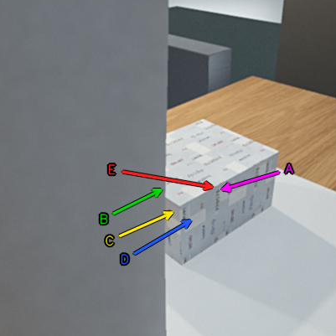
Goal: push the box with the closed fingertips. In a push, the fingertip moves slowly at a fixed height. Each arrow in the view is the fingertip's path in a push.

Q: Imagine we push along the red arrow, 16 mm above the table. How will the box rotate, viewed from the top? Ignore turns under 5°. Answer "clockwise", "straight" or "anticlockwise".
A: clockwise
